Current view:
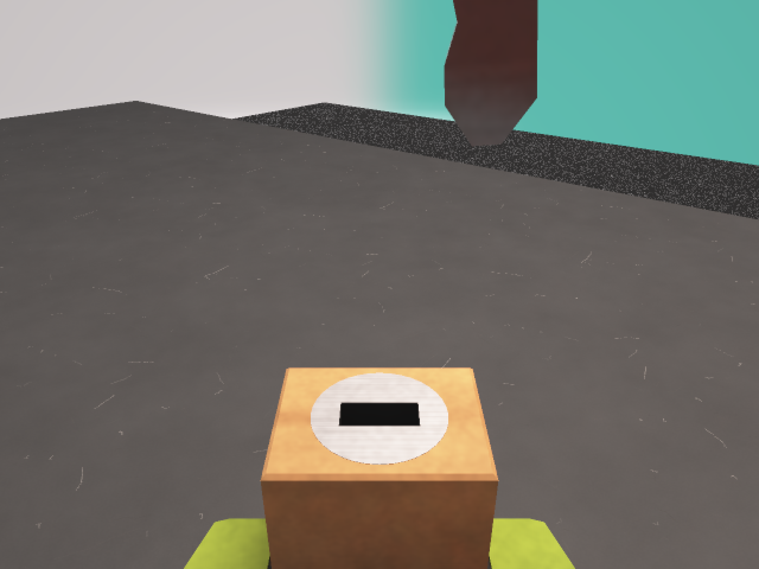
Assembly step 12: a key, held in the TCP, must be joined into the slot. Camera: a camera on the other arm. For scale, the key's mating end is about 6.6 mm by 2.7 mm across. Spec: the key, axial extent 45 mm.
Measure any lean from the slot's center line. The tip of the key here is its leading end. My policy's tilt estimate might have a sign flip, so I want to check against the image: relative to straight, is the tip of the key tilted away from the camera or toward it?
The tip is tilted away from the camera.
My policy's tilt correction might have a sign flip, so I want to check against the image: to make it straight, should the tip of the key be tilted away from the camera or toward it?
The tip should be tilted toward the camera.
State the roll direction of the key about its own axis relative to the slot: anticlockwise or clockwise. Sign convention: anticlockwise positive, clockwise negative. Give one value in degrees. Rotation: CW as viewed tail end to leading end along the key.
-10
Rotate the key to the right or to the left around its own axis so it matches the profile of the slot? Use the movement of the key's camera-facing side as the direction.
right
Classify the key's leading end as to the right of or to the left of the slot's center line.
right
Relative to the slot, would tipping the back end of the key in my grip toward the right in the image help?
Yes
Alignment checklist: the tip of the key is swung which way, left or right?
right
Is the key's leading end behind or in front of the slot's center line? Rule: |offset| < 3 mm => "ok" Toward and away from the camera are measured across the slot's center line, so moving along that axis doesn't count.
ok
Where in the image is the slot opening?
[379, 414]
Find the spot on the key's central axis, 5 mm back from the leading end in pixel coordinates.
[483, 64]
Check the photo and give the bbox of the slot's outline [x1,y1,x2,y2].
[338, 402, 420, 426]
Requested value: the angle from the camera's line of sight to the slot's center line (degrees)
50°
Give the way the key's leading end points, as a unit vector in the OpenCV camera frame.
[0.15, 0.79, 0.59]
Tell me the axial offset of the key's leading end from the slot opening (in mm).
25.8 mm
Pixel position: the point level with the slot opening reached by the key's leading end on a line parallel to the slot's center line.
[463, 422]
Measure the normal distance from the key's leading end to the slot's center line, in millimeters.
7.6 mm
